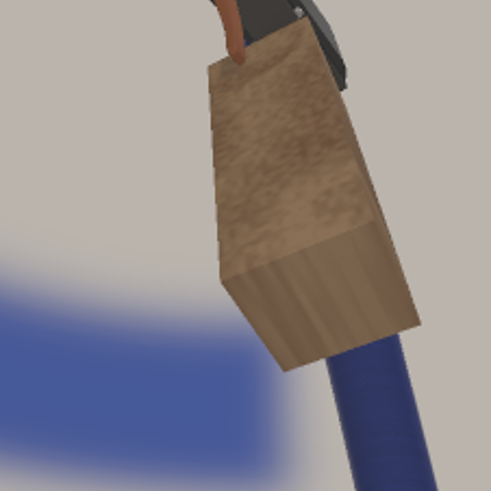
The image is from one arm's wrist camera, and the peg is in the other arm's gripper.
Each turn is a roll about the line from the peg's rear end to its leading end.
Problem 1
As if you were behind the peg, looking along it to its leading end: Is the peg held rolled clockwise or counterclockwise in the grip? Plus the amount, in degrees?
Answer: 11° counterclockwise
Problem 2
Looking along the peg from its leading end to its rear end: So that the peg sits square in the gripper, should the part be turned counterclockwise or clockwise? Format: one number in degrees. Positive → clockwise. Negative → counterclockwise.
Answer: -11
